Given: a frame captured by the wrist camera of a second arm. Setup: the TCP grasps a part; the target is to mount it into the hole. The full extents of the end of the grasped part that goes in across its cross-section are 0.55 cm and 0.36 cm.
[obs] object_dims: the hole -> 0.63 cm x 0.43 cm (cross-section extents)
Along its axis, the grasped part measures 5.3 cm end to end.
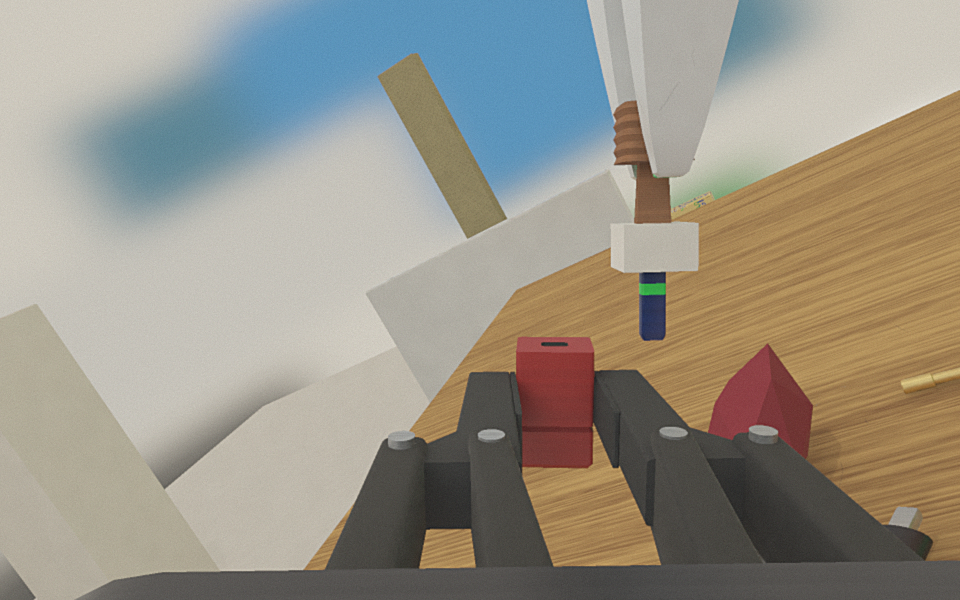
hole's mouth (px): (554, 344)
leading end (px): (652, 339)
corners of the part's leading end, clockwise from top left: (641, 338), (660, 338), (663, 340), (643, 340)
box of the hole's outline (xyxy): [540, 342, 568, 346]
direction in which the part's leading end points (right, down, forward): [0.03, 0.99, 0.13]
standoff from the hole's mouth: 1.4 mm
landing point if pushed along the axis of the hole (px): (652, 345)

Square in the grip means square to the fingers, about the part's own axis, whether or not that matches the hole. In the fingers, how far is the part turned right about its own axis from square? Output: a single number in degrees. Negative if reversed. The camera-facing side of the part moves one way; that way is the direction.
0

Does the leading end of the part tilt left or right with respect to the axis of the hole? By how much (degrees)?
1° right

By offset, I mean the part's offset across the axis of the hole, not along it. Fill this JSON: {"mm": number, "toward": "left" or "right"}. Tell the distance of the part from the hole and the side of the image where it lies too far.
{"mm": 22.2, "toward": "right"}

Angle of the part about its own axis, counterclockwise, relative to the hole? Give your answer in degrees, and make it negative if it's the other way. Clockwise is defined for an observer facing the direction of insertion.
5
